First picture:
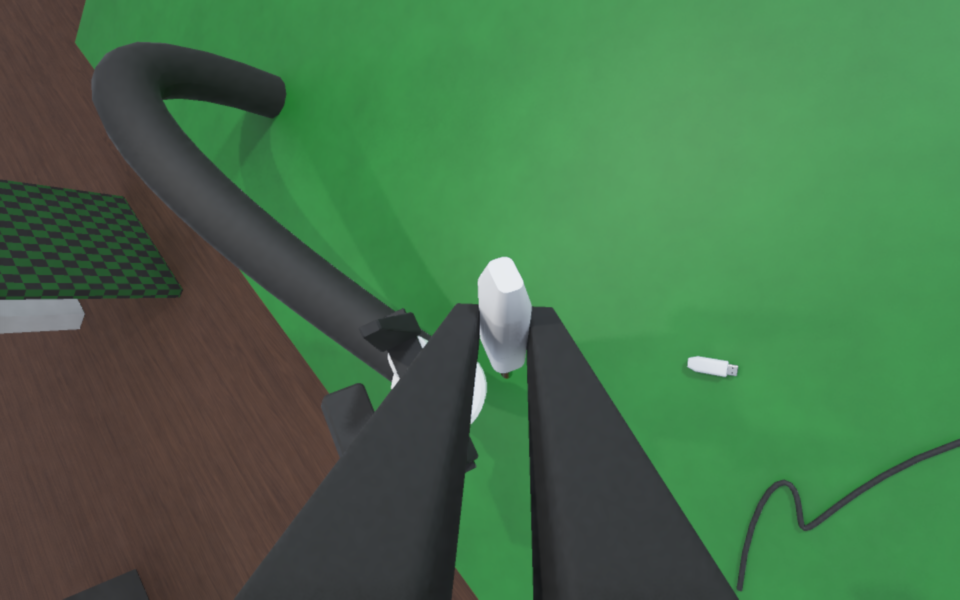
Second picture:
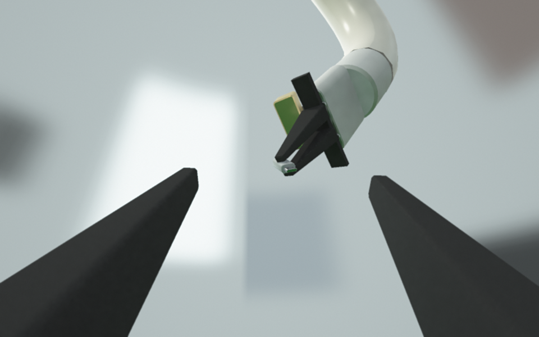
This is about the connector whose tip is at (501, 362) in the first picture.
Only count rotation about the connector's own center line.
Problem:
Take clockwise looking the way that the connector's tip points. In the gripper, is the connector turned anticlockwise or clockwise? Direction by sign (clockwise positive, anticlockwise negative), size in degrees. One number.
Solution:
-24

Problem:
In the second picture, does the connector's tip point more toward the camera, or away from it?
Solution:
Toward
